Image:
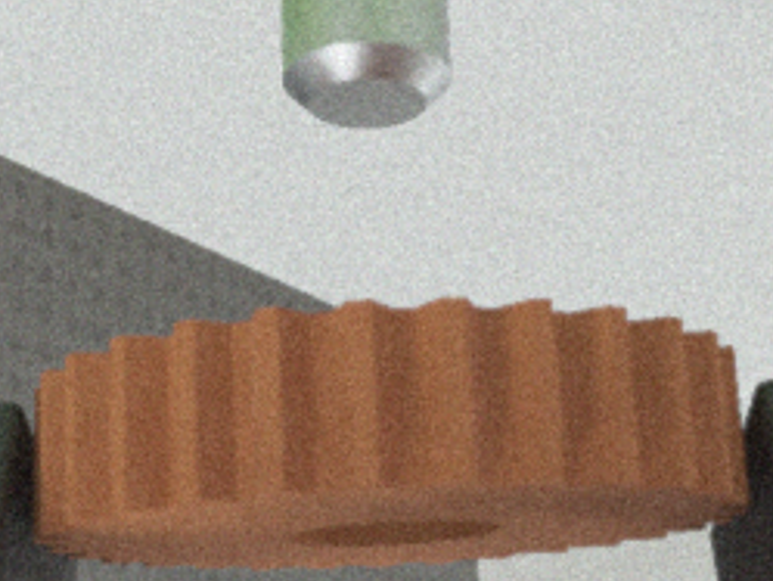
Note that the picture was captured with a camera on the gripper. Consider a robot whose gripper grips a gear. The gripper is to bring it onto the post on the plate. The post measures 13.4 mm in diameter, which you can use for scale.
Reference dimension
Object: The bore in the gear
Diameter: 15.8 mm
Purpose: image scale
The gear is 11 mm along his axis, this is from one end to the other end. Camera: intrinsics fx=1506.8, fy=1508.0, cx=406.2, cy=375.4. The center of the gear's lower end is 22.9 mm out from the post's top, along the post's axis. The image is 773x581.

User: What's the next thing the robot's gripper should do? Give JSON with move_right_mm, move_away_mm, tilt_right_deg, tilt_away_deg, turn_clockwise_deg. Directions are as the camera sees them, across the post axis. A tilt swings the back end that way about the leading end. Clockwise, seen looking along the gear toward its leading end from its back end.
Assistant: {"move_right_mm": -0.8, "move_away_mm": -0.6, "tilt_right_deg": -1, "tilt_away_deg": -2, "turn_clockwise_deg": 0}
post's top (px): [367, 104]
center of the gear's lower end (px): [387, 388]
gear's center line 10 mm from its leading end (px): [393, 521]
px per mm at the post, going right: 12.7
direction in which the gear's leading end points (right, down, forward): [-0.05, -0.98, 0.21]
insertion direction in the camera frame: [-0.04, -0.97, 0.25]
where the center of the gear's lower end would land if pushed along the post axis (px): [378, 107]
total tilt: 2°
